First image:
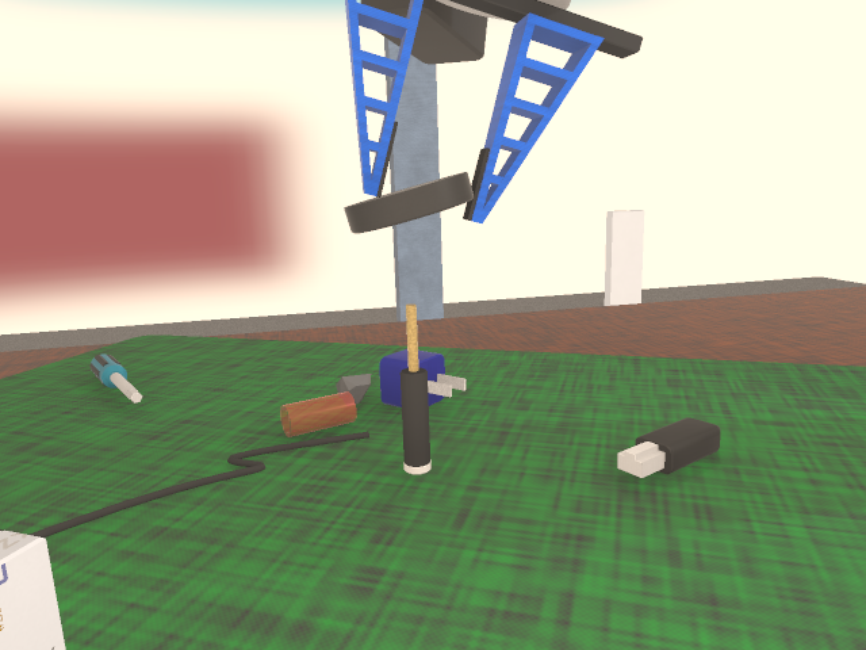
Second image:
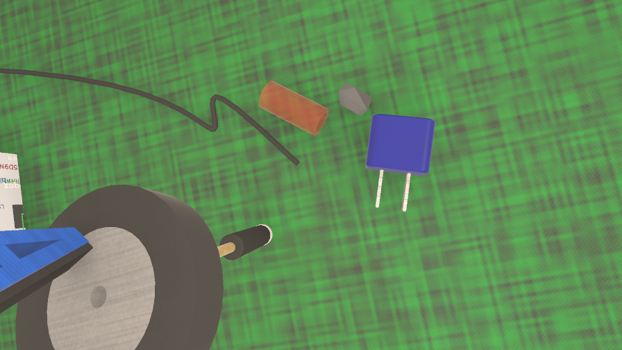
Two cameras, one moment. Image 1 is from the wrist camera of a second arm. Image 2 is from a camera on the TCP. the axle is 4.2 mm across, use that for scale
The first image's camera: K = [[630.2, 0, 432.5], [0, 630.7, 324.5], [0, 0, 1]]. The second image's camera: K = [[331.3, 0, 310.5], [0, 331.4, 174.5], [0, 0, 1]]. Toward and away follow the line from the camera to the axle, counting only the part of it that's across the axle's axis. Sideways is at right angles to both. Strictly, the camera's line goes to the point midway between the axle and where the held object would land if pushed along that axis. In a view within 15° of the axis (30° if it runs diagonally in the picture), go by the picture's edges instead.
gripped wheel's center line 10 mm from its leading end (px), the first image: (405, 190)
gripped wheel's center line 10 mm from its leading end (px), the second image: (99, 296)
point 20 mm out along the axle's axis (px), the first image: (408, 254)
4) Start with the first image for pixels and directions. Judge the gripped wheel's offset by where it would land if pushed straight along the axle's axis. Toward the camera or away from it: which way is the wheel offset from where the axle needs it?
Away
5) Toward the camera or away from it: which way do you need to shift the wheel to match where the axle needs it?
Toward
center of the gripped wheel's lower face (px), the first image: (412, 215)
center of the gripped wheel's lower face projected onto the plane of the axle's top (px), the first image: (416, 303)
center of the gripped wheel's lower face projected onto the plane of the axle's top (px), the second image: (205, 262)
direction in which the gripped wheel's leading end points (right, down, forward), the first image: [0.27, 0.93, 0.23]
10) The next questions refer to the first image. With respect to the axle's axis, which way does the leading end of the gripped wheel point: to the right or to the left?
right
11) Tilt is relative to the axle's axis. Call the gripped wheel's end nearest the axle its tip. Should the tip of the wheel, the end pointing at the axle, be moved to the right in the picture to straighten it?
No
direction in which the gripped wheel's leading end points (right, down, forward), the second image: [0.31, 0.24, 0.92]
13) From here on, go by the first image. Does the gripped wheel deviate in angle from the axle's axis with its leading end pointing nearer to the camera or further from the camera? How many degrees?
further, 1°
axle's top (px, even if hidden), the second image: (198, 260)
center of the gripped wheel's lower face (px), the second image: (136, 292)
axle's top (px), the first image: (411, 304)
